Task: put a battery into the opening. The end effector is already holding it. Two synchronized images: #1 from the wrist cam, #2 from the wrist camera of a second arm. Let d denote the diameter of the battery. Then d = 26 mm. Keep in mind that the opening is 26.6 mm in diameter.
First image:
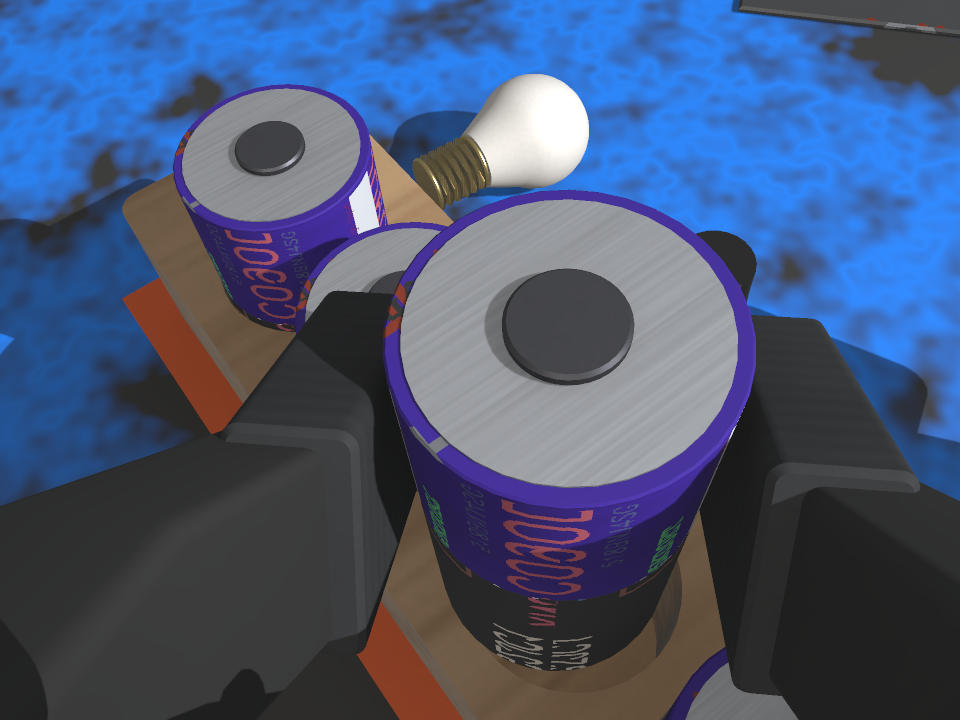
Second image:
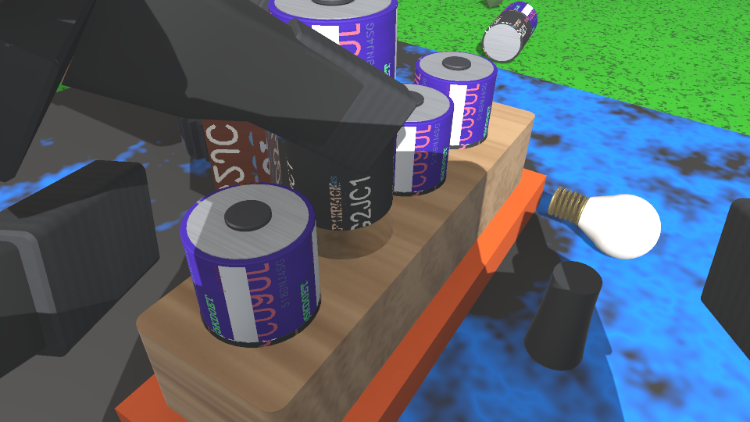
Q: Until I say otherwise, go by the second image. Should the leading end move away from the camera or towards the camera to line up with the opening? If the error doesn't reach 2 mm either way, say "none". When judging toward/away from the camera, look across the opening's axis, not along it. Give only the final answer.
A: Towards

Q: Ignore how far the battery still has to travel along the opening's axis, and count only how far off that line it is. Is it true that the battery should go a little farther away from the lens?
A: No

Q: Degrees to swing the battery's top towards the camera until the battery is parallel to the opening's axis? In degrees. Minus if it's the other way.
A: 0

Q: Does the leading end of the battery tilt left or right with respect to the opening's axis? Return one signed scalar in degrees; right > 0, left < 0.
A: +1
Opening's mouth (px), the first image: (572, 579)
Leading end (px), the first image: (552, 556)
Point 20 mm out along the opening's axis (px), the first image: (579, 519)
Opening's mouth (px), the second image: (343, 225)
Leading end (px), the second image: (342, 199)
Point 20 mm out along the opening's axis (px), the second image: (341, 160)
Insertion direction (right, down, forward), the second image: [-0.02, 0.79, 0.61]
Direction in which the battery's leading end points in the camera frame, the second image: [0.00, 0.79, 0.61]
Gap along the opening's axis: 6.5 mm
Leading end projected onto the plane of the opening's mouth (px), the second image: (343, 219)
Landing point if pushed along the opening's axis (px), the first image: (551, 574)
